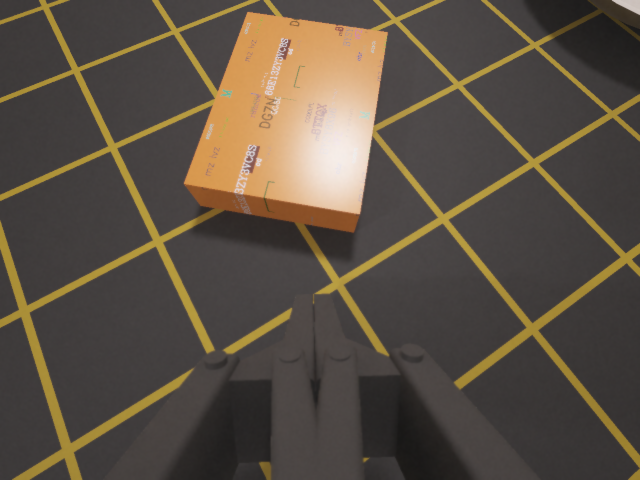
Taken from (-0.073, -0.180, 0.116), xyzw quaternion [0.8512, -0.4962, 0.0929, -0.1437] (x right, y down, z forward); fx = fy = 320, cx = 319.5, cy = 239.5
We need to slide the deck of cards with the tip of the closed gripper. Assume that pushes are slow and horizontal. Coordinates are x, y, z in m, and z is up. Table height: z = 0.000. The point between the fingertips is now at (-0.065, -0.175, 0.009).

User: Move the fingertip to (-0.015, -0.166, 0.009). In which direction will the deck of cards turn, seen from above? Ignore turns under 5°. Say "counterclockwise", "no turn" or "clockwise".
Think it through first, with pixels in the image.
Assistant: The push goes from (313, 323) to (359, 191).
In the image, it goes mostly up.
The center of mass is at (297, 115).
The push's line passes right of the center of mass.
Pushing up, right of the center of mass, turns it counterclockwise.
Answer: counterclockwise

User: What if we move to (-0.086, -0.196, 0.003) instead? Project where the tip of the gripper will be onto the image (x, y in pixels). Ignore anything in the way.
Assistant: (337, 419)

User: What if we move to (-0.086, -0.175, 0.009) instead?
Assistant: (279, 385)

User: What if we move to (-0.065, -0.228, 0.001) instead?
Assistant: (454, 408)

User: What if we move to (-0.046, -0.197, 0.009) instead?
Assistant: (400, 306)

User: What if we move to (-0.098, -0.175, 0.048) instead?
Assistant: (223, 467)
